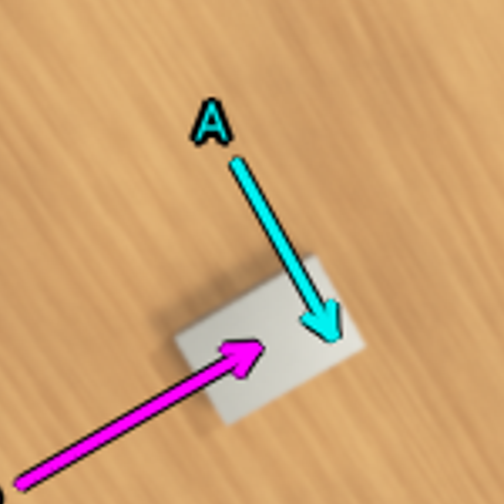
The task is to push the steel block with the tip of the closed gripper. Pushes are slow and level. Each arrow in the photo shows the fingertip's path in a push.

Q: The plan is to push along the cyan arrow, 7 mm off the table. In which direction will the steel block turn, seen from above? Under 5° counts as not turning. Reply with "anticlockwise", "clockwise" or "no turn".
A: clockwise
